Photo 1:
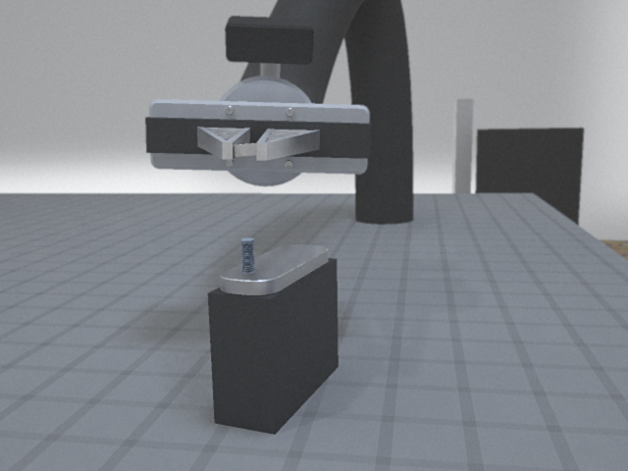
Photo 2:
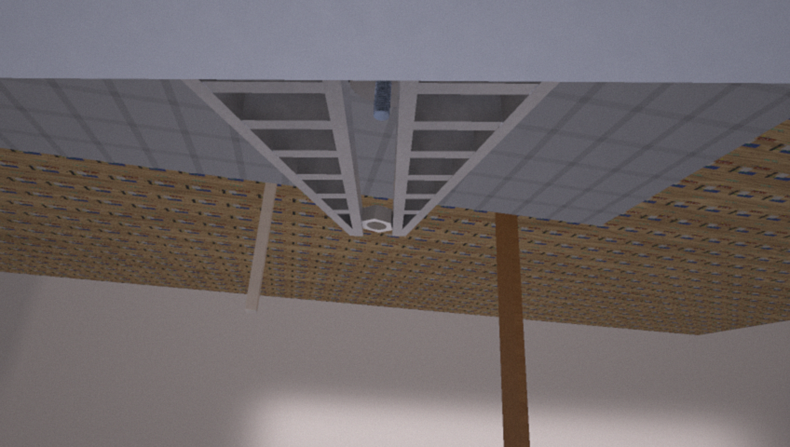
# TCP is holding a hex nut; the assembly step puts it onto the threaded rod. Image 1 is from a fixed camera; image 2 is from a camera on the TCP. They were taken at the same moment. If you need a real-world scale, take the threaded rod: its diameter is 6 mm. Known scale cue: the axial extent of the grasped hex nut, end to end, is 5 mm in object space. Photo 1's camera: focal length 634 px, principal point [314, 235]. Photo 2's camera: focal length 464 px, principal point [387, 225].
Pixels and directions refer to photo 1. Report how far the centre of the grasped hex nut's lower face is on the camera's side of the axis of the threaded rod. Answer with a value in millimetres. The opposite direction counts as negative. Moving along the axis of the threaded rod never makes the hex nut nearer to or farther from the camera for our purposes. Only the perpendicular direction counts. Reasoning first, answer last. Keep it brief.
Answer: Photo 1: leading end at [246, 156], threaded rod at [247, 239]
Photo 2: leading end at [378, 211], threaded rod at [381, 116]
Let g be the gap along the axis, d the offset away from photo 1's camera, and s the offset to the right in photo 1
s ≈ 0.9 mm
In photo 1 it looks 35.3 mm out along the axis: 0.98 g + 0.19 d = 35.3
In photo 2 it looks 30.5 mm out along the axis: 0.82 g - 0.56 d - 0.07 s = 30.5
Solving: g = 36.3 mm, d = -1.4 mm
Answer: 1.4
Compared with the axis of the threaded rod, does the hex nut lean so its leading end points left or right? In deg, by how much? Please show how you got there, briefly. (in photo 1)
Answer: Leading end at [246, 156]
10 mm back along its center line: [244, 132]
If it were straight, that would be at [245, 132]
The difference has a component of 1.3 px left
At about 2.38 px/mm, that's 1.3 / 2.38 = 0.5 mm
Its back end leans asin(0.5 / 10) = 3° that way, so its leading end points right
Answer: right, 3°
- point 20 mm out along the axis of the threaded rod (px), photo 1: [245, 193]
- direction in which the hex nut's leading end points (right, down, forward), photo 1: [0.08, 0.98, 0.16]
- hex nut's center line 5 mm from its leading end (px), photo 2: [376, 225]
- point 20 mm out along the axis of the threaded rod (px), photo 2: [378, 166]
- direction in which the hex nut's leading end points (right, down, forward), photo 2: [0.11, -0.91, 0.39]
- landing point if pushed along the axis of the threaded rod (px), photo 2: [384, 118]
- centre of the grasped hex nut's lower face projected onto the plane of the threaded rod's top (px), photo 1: [249, 239]
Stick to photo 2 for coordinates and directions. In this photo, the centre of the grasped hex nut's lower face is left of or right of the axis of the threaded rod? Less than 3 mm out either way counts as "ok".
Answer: ok
